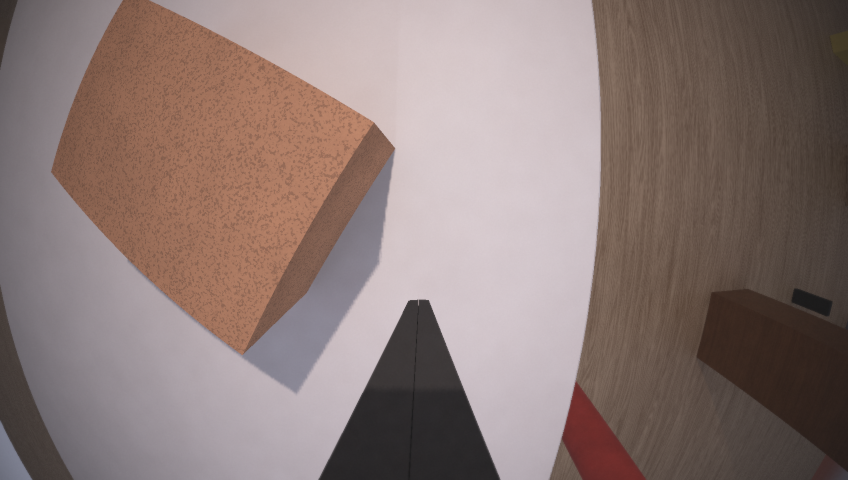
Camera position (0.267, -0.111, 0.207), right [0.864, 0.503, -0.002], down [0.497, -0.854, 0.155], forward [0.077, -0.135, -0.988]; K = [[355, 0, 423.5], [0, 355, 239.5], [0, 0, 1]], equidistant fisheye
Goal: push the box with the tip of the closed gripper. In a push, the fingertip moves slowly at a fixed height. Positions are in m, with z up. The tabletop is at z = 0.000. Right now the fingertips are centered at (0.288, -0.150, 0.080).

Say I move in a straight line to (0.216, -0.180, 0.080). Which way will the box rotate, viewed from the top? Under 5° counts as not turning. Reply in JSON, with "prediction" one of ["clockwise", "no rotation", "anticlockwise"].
{"prediction": "clockwise"}

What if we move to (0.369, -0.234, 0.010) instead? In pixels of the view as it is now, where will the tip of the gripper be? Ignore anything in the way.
(463, 423)

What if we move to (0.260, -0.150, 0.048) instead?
(366, 251)

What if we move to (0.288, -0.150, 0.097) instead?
(418, 321)

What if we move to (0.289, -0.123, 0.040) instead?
(451, 229)

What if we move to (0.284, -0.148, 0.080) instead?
(413, 295)

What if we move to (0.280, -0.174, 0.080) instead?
(373, 343)

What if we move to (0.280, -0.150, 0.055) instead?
(405, 277)

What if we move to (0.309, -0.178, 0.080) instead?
(431, 382)
